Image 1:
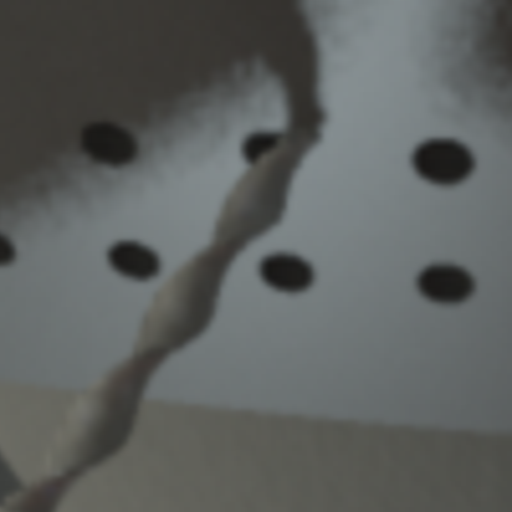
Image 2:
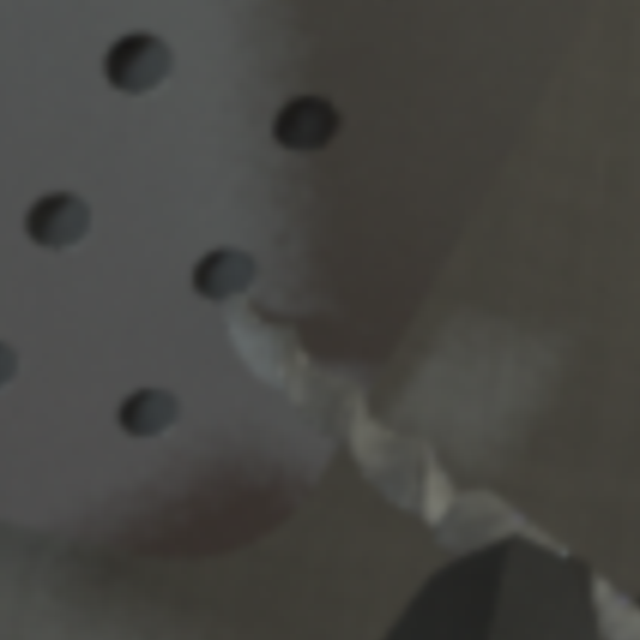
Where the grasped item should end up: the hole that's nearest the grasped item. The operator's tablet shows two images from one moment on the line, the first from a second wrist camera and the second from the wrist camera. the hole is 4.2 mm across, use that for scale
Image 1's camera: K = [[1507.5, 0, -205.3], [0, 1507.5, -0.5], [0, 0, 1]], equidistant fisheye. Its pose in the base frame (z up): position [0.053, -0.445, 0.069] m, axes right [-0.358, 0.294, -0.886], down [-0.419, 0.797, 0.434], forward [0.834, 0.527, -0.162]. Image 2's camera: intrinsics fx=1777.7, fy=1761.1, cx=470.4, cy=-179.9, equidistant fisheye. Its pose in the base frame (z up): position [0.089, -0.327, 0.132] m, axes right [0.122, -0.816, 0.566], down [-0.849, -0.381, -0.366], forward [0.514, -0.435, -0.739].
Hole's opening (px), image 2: [224, 275]
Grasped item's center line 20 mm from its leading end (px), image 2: [357, 425]
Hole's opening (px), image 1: [271, 153]
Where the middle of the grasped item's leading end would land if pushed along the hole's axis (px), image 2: [236, 312]
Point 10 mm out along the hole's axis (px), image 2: [261, 360]
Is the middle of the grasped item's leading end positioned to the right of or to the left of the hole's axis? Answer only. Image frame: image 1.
Right
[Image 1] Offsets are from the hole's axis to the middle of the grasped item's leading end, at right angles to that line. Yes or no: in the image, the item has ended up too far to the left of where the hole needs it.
No
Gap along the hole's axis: 0.6 mm
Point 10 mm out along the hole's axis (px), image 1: [240, 259]
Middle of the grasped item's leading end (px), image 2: [238, 317]
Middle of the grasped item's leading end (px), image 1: [301, 139]
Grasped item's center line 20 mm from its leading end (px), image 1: [152, 351]
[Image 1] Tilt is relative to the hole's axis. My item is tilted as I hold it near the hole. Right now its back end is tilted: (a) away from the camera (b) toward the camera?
a
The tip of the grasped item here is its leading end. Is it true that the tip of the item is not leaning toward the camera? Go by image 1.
No
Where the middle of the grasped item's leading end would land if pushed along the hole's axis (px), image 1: [302, 132]
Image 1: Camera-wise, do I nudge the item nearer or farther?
farther
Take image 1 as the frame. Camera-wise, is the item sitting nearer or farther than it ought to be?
nearer
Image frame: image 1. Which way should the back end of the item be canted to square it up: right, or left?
It should be canted right.
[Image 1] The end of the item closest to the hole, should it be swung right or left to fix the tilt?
It should be swung left.
